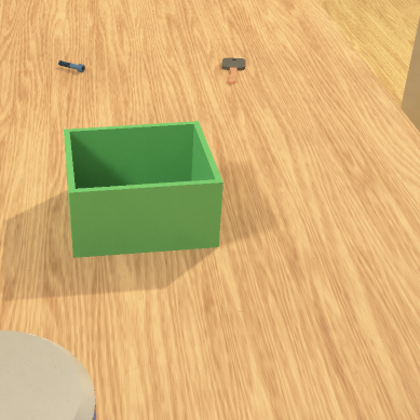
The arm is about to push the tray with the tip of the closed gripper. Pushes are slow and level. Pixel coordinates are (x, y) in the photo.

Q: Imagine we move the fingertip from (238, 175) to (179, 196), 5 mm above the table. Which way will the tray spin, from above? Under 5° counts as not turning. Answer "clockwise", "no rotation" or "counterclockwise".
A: no rotation
